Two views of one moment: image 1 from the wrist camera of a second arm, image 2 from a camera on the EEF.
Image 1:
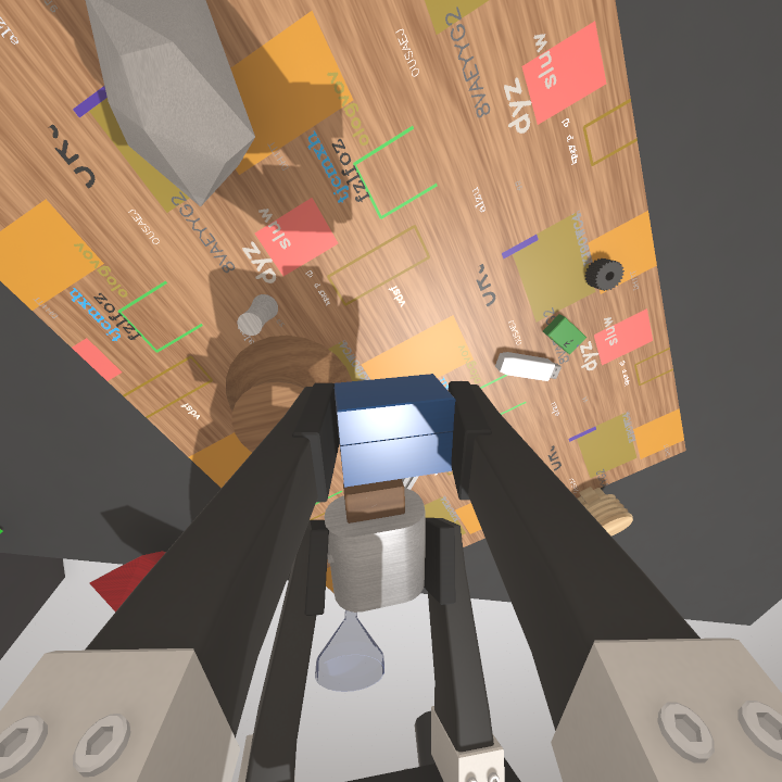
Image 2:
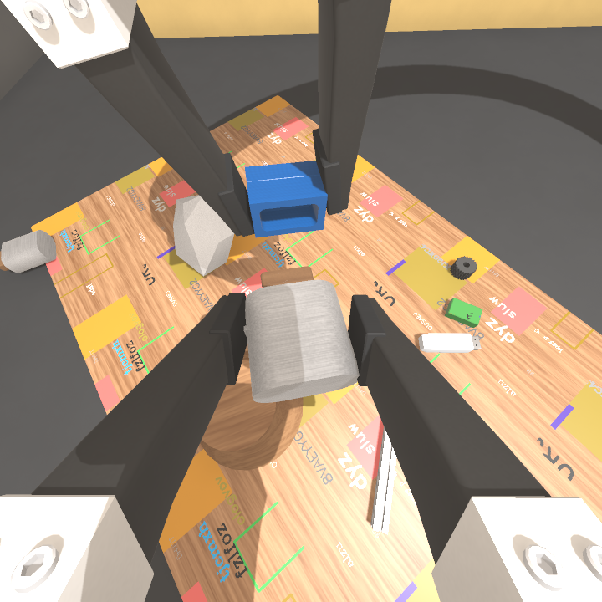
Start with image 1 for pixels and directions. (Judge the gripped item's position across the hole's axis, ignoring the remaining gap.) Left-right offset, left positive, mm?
7.0 mm
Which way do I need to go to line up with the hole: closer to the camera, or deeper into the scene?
Closer to the camera.
